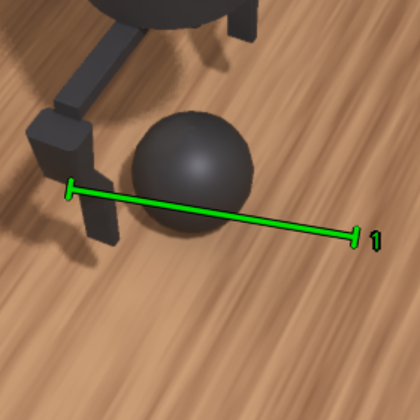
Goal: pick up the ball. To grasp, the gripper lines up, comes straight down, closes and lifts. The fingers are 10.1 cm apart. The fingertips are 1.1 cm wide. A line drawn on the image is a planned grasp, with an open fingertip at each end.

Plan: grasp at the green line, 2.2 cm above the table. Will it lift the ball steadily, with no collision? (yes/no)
no
